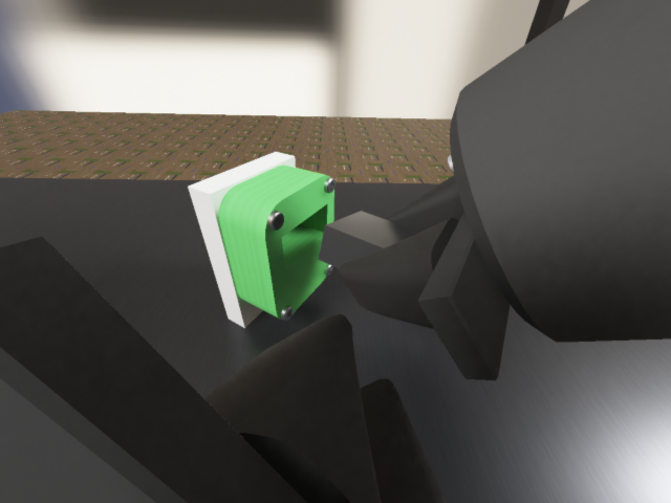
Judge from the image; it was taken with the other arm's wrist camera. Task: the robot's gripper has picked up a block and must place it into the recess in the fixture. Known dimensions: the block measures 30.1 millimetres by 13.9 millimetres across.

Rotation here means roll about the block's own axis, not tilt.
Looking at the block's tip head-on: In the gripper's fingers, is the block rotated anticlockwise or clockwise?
anticlockwise
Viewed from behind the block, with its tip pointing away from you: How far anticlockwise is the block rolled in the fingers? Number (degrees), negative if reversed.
-16
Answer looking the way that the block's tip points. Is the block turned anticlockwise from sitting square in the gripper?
no
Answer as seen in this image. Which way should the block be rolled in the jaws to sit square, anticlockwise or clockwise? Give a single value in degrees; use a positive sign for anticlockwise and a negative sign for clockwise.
16
